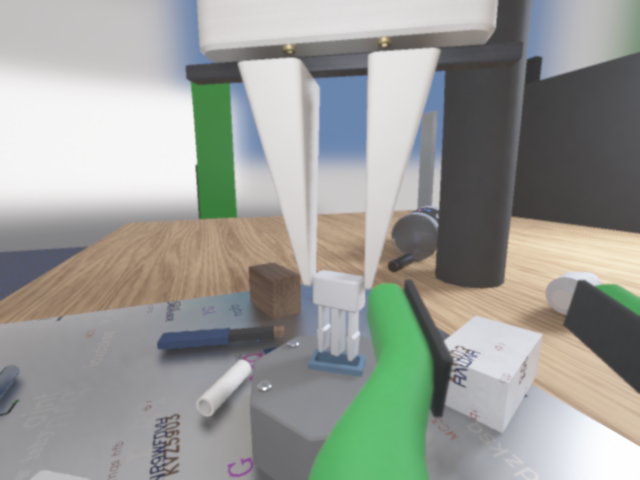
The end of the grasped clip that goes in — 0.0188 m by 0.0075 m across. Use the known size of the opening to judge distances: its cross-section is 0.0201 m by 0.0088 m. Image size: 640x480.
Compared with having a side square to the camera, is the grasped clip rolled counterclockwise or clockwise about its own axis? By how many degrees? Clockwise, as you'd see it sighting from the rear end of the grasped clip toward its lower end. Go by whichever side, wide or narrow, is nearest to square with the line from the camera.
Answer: clockwise, 26.6°

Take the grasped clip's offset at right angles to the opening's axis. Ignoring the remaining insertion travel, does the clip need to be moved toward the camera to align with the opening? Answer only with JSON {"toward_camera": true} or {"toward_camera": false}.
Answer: {"toward_camera": true}

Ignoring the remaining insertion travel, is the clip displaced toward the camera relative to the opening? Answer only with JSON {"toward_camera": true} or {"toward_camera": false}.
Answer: {"toward_camera": false}

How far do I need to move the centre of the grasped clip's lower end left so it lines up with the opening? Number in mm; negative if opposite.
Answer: 0.3

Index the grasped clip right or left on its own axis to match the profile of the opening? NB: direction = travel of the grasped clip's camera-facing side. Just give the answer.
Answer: right

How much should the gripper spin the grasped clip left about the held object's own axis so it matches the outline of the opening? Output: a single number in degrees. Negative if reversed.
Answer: -15.3

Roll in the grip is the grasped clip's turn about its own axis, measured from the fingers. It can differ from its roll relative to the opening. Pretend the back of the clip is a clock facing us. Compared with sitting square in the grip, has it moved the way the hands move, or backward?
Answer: It has moved the way the hands move, 19.4°.

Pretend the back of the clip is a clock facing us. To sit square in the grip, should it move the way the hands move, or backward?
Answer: It should move backward, 19.4°.

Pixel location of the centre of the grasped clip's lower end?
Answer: (338, 352)

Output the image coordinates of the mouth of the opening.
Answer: (337, 358)

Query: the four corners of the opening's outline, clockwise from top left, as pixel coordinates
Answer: (318, 350), (360, 356), (358, 367), (313, 360)

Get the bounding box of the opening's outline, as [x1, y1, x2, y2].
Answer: [313, 350, 360, 367]

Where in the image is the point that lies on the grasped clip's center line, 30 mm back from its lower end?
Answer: (338, 291)

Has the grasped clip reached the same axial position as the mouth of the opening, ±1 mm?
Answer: yes

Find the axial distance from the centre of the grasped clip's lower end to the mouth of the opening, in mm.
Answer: 0.4 mm

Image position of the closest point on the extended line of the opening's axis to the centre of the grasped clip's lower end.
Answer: (337, 357)

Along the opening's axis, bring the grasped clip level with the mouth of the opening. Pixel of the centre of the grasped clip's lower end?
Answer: (338, 353)
